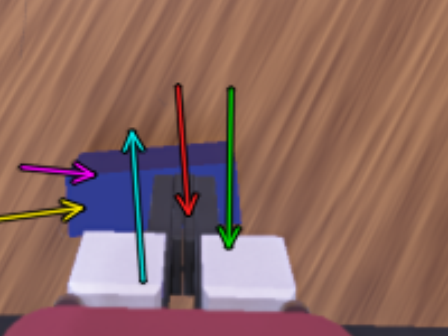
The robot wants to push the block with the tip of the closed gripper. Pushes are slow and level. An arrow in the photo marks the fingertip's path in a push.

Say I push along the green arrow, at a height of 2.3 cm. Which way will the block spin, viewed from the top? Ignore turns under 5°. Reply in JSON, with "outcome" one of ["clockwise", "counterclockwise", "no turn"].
{"outcome": "clockwise"}

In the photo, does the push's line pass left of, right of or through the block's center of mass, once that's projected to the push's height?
Right of it

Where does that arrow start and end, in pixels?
From [231, 89] to [228, 246]
